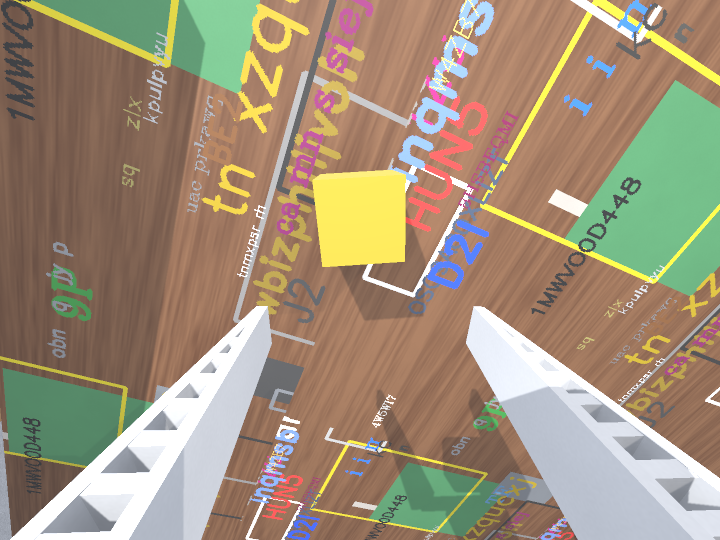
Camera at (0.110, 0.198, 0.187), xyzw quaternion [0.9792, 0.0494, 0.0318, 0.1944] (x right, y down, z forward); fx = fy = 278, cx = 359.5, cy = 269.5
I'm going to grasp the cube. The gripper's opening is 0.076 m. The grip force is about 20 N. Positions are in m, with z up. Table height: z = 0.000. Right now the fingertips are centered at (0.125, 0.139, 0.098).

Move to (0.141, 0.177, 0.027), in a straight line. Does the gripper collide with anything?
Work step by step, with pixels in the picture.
Path of the gripper's tip: (371, 325) to (398, 199)
Height above the table: 0.098 m to 0.027 m
After 0.061 m, a finger hits the cube at (318, 236).
Answer: Yes
